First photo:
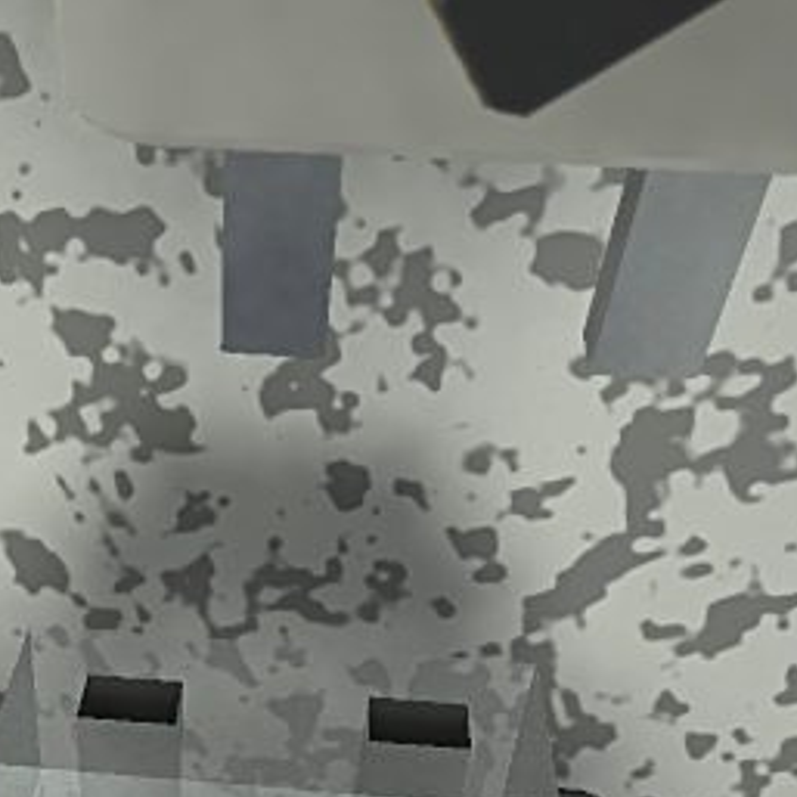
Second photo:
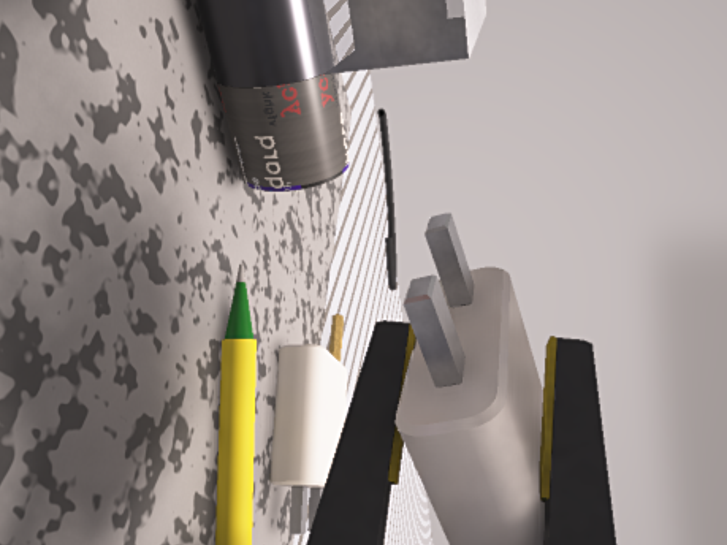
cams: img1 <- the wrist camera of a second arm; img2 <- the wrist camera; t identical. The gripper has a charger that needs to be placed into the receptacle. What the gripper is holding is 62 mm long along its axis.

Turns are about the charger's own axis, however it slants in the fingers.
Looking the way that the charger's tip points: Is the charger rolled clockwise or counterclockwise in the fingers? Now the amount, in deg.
0°
